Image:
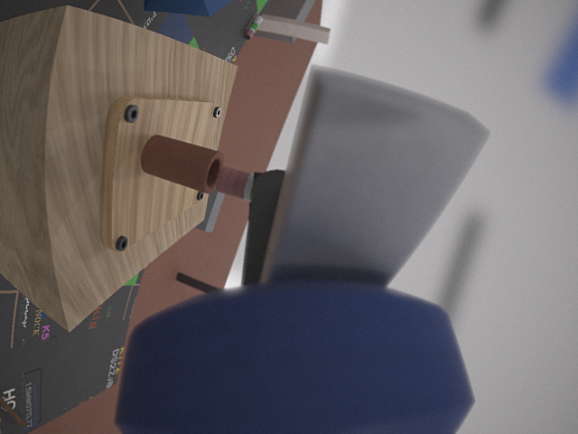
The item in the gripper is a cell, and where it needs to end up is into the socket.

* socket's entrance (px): (214, 173)
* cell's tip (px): (220, 178)
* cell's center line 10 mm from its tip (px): (244, 185)
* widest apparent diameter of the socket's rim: 29 px
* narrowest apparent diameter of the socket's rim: 10 px
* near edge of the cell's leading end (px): (216, 177)
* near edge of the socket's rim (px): (209, 171)
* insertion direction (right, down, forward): [-0.95, -0.31, 0.07]
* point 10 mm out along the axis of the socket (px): (236, 180)
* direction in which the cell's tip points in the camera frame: [-0.95, -0.29, 0.10]
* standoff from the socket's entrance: 4.1 mm
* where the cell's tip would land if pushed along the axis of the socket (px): (211, 176)
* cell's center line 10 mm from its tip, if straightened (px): (244, 186)
